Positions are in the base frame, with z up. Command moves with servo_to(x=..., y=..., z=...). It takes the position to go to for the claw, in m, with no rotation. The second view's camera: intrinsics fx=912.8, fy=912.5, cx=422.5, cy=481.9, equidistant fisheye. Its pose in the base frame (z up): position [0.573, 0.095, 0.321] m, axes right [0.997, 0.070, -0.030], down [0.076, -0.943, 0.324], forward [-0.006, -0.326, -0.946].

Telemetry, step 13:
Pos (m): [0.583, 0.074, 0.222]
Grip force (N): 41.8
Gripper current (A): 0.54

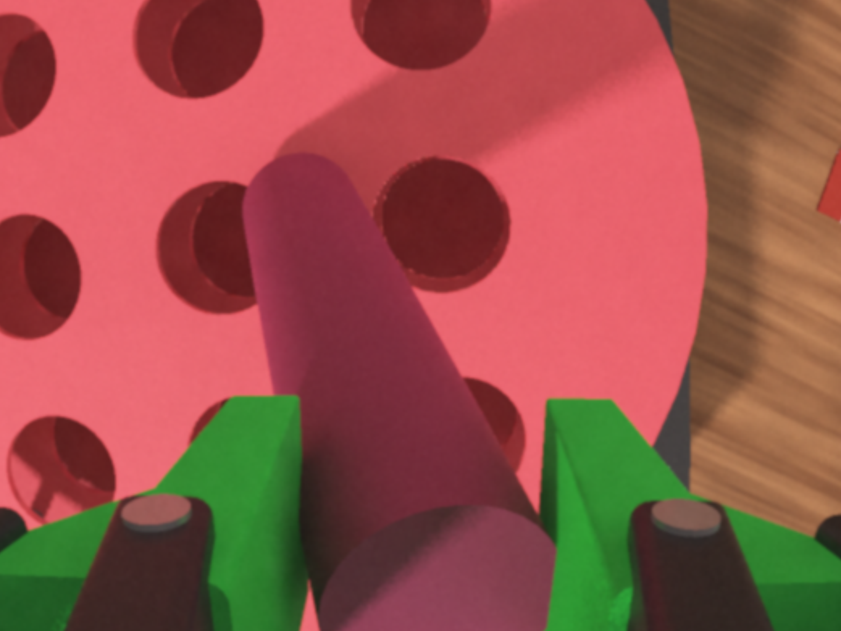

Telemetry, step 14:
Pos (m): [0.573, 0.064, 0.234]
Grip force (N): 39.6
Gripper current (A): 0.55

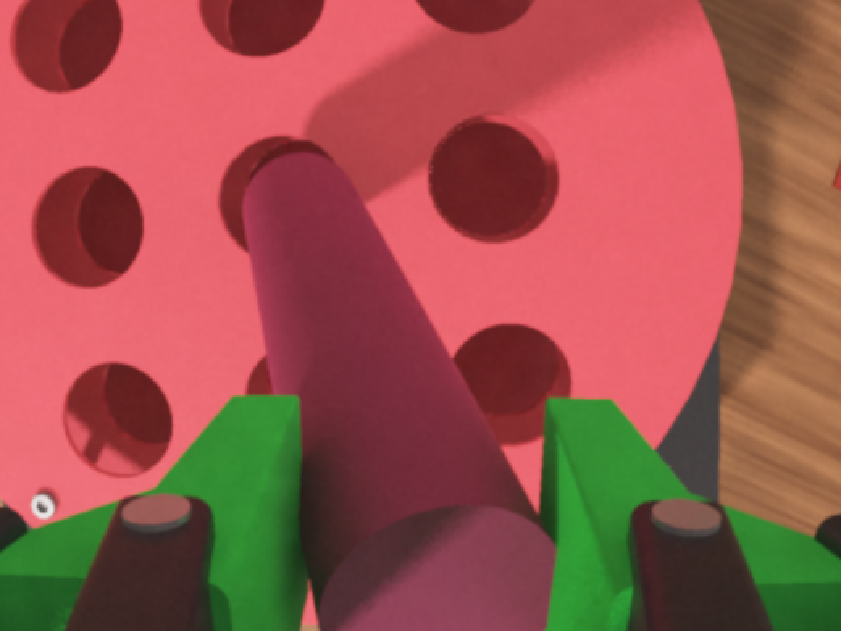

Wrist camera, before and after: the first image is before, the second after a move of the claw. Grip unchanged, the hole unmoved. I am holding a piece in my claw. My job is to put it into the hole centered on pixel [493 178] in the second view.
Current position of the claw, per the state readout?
[0.573, 0.064, 0.234]
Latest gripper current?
0.55 A
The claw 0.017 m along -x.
servo_to(x=0.556, y=0.064, z=0.234)
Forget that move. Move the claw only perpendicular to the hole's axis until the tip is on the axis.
servo_to(x=0.611, y=0.072, z=0.234)
